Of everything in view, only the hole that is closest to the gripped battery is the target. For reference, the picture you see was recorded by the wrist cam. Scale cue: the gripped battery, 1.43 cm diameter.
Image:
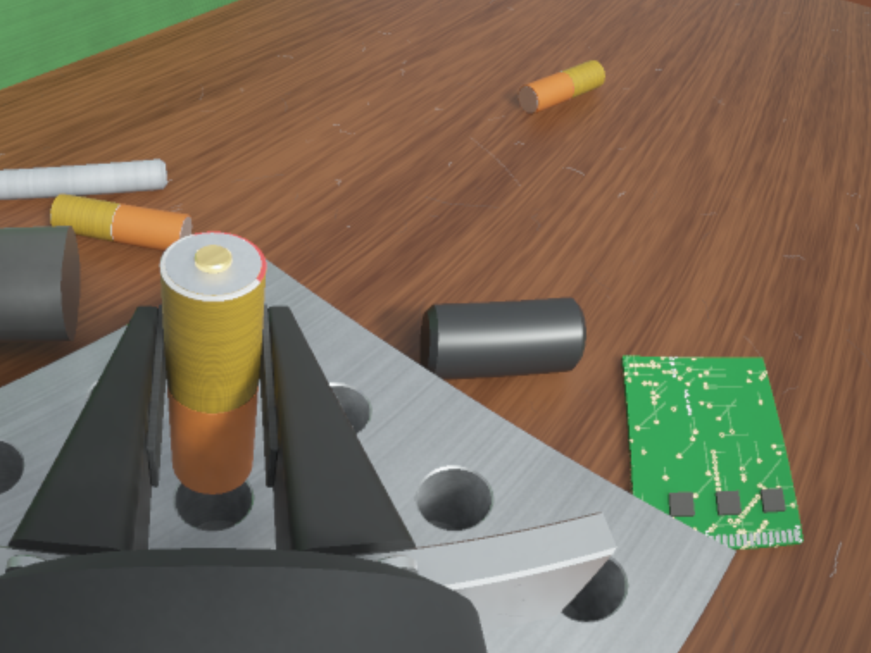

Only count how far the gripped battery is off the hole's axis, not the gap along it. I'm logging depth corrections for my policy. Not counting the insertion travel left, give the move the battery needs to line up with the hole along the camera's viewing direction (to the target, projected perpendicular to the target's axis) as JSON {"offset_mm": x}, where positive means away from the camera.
{"offset_mm": 3.3}

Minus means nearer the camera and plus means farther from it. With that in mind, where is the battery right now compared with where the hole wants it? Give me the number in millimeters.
-3.3 mm

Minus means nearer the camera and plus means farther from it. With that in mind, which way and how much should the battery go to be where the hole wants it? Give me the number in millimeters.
+3.3 mm

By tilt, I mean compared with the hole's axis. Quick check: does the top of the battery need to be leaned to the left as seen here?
Yes.
